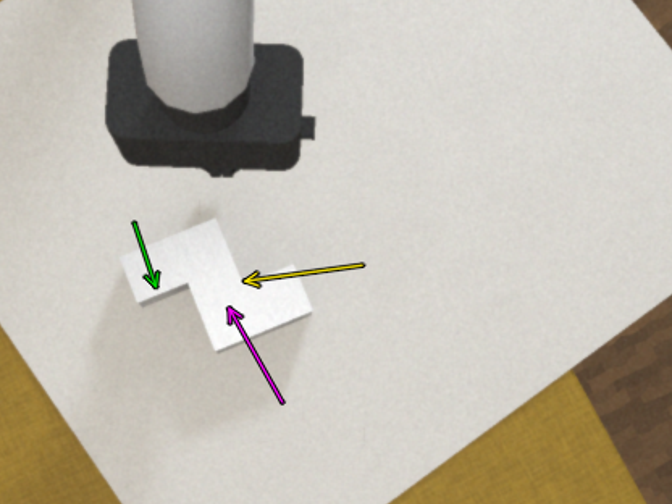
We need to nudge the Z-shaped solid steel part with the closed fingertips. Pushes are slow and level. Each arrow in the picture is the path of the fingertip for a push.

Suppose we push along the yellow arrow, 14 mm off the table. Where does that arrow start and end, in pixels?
From [362, 265] to [245, 281]

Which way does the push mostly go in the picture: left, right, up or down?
left

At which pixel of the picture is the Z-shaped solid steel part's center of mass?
[216, 286]

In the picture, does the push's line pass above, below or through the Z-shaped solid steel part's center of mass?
Through it

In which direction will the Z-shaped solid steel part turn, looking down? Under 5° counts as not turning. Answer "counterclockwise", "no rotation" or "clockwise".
no rotation
